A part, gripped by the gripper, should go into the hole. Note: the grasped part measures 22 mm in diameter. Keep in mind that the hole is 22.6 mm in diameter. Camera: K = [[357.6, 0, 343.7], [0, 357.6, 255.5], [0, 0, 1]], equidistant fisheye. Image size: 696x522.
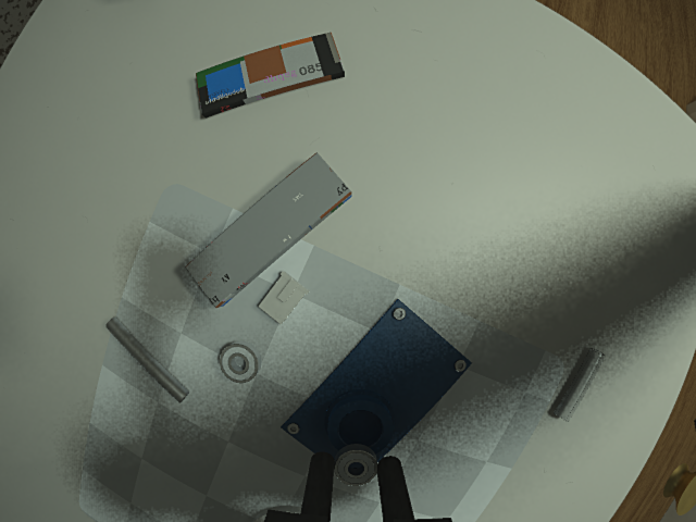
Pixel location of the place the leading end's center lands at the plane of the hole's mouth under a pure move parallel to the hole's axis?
x=355, y=457
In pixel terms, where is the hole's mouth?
x=360, y=430
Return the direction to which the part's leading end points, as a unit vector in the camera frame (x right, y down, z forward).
[0.00, 0.08, 1.00]
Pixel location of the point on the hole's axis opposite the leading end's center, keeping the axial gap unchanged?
x=360, y=434
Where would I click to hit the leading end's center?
x=355, y=461
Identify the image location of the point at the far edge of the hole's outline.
x=361, y=448
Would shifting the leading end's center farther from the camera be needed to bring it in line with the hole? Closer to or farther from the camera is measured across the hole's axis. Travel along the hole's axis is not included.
no
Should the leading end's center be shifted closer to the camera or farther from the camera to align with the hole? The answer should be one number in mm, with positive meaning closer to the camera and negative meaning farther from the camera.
16.8
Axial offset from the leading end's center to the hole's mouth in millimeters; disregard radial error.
4.9 mm
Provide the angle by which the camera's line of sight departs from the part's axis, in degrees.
28°
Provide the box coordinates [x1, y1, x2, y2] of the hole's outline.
[338, 410, 382, 448]
